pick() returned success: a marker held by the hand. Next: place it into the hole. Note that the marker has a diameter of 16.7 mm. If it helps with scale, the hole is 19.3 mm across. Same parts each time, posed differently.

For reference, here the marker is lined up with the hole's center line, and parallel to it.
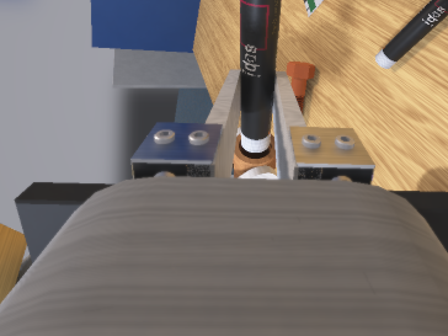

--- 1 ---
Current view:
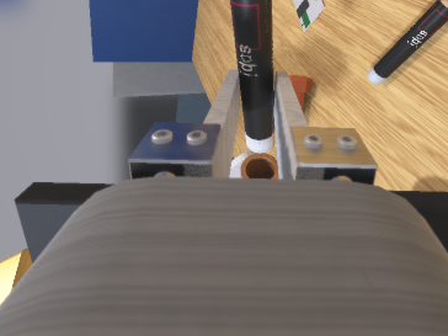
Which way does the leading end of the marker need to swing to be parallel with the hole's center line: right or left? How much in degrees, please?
left, 3°
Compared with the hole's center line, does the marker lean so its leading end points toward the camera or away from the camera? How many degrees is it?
0°

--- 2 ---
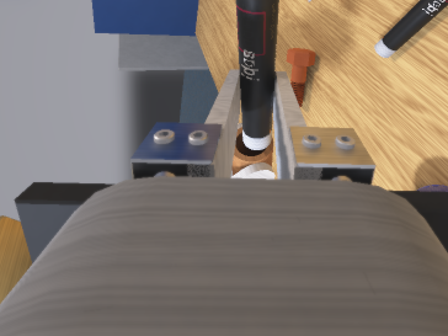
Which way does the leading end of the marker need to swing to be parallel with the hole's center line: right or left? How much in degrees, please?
0°
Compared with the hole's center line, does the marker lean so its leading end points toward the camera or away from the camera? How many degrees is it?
0°

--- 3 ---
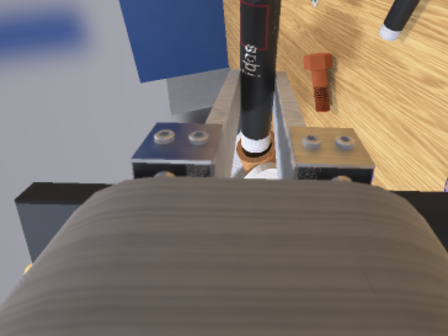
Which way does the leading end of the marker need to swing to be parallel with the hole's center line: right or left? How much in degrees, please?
right, 15°
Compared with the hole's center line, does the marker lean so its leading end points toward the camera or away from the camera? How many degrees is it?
away, 5°

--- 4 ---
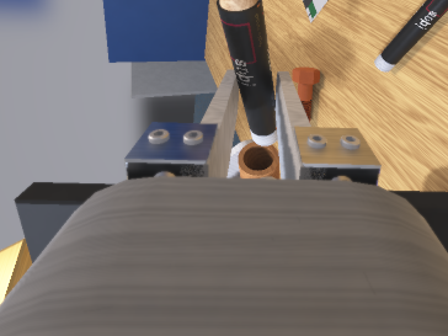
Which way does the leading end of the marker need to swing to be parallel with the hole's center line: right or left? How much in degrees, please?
left, 4°
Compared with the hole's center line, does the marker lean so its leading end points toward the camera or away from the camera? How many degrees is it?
away, 10°

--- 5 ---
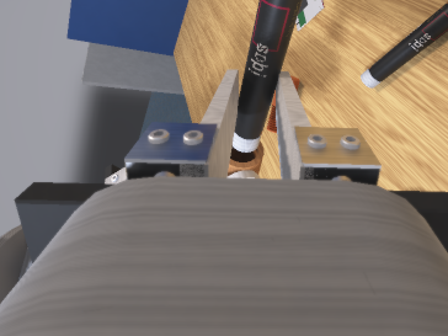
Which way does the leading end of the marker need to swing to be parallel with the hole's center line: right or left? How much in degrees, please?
right, 2°
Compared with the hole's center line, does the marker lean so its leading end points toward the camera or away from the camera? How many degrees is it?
away, 2°

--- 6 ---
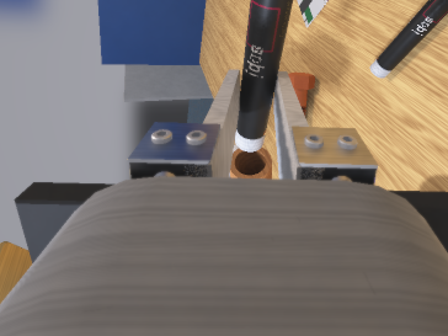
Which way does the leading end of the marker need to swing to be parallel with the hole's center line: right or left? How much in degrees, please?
right, 8°
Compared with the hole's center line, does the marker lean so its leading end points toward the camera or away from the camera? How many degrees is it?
away, 3°

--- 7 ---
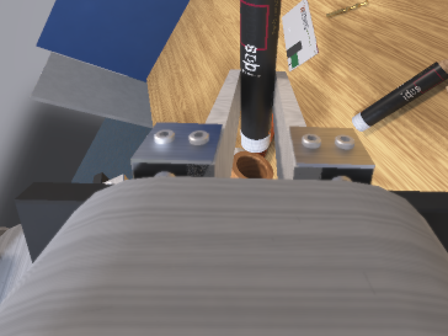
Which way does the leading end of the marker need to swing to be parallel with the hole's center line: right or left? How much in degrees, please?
left, 14°
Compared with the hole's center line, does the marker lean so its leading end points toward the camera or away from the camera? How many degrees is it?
away, 17°
